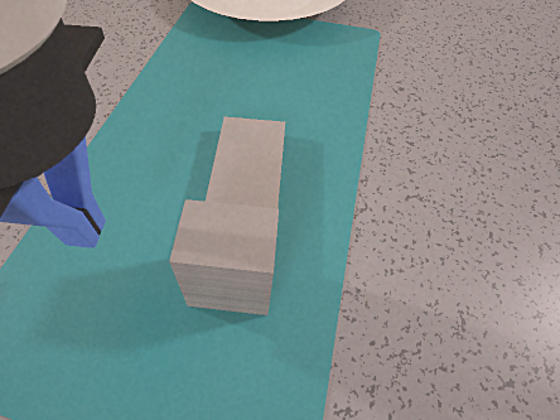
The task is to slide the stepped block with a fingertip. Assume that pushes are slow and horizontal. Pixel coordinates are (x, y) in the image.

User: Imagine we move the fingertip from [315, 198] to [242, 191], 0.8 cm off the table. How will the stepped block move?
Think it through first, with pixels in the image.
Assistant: In the image, it goes mostly left.
The center of mass is at [237, 221]. Projected to the push's height, it's at [238, 231].
The push's line passes above the center of mass.
Pushing left, above the center of mass, turns it counterclockwise.
Answer: It slides, and turns counterclockwise by about 25° (seen from above).
